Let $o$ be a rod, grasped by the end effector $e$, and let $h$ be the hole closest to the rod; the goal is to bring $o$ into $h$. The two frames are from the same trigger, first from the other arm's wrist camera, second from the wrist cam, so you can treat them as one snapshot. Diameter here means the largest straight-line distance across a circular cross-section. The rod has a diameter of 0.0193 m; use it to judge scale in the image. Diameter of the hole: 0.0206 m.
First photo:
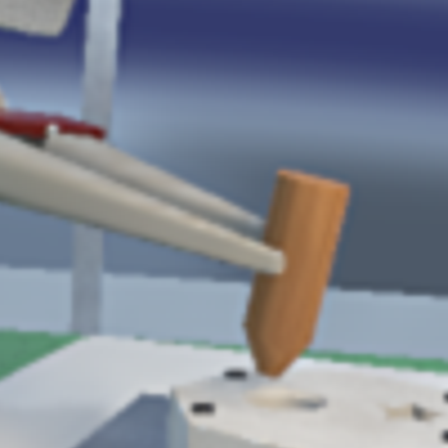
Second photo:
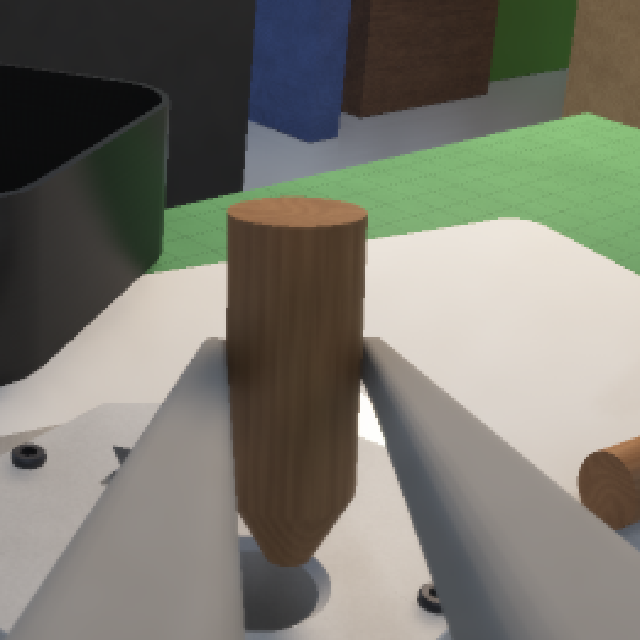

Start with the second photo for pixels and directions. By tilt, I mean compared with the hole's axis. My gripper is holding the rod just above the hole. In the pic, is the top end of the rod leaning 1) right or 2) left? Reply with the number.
2
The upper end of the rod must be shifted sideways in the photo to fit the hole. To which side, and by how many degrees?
Right, 4°
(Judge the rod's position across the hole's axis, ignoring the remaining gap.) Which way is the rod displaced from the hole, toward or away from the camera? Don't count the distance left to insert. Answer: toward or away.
toward
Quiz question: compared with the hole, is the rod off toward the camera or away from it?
Toward it
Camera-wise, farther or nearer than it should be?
Nearer
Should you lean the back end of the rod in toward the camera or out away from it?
toward
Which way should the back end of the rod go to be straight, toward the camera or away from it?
Toward the camera, by 8°.
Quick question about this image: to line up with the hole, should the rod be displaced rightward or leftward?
It should be displaced leftward.
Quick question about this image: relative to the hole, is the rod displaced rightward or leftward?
It's displaced rightward.
